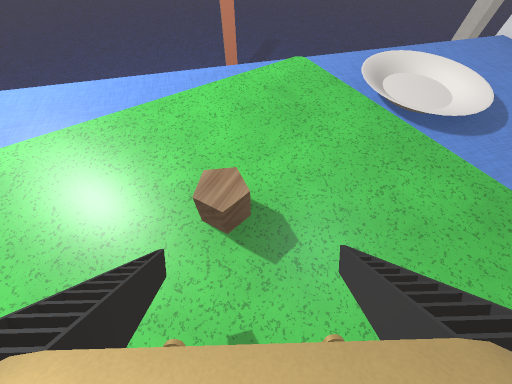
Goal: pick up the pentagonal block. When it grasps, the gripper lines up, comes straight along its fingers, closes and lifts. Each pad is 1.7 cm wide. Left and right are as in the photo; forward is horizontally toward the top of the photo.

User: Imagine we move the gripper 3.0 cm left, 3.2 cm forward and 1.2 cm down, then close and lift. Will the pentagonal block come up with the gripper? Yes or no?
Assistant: No

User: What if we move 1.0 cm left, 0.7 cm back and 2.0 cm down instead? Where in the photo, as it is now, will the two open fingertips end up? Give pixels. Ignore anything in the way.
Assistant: (157, 283) and (315, 279)
